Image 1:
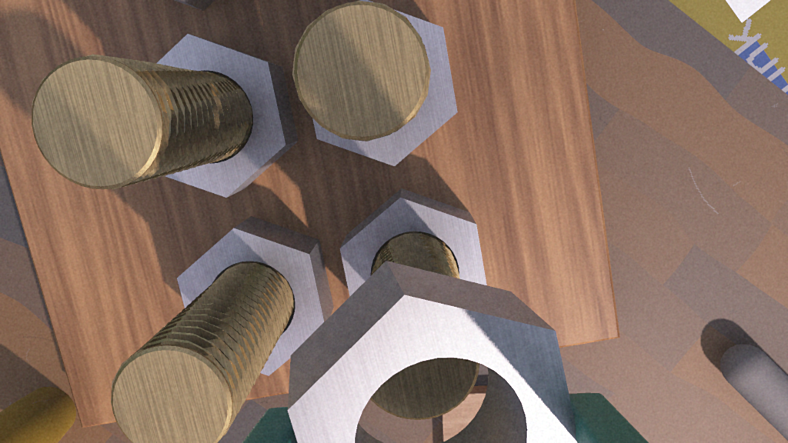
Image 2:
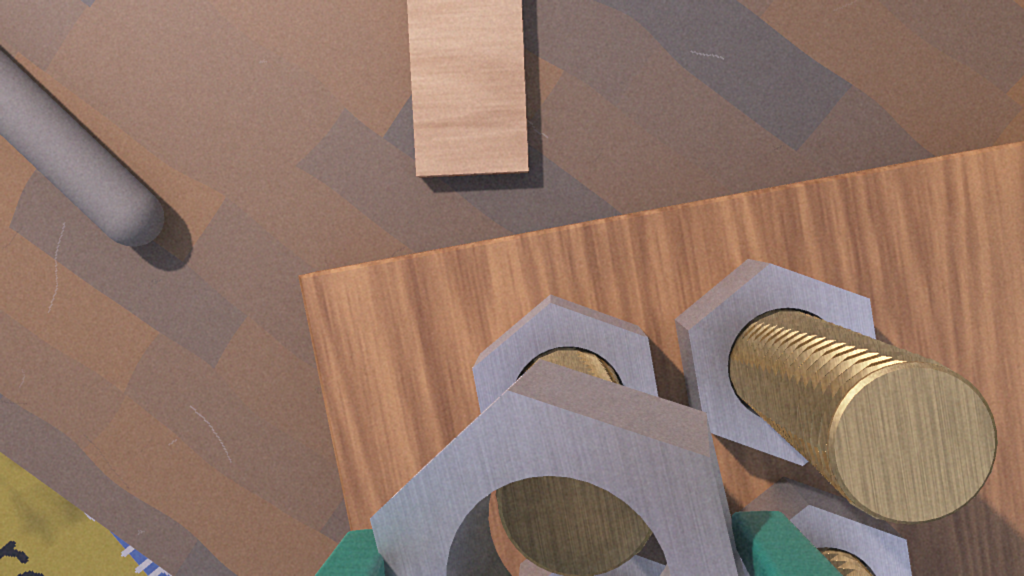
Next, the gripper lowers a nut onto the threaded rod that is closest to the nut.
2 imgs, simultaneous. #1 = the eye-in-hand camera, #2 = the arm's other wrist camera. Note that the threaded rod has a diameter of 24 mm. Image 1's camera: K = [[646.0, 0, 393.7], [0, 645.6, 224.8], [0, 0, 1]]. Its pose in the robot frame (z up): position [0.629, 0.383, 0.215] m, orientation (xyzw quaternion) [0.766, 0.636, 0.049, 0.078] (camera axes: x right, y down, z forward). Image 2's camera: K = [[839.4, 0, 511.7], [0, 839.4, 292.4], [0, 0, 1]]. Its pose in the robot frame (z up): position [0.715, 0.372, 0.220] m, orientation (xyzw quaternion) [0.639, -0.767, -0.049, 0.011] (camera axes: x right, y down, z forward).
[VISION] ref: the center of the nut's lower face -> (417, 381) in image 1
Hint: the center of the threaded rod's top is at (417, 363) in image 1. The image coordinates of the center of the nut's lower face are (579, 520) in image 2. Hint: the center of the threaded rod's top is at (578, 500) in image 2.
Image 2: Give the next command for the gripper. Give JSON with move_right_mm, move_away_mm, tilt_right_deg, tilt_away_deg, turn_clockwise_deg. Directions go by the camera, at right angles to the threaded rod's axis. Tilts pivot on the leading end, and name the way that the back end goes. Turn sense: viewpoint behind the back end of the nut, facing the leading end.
{"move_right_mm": 0.0, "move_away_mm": 0.0, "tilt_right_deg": 9, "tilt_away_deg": 1, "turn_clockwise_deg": 0}
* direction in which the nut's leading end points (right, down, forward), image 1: [-0.14, -0.17, 0.98]
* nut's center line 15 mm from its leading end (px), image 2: (563, 567)
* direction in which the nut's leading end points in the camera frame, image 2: [0.21, -0.09, 0.97]
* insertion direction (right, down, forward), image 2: [0.05, -0.09, 1.00]
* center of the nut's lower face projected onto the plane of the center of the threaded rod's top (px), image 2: (578, 500)
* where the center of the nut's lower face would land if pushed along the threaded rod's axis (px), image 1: (417, 363)

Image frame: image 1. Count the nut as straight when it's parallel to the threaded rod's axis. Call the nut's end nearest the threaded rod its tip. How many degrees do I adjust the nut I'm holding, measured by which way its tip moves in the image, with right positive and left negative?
9°
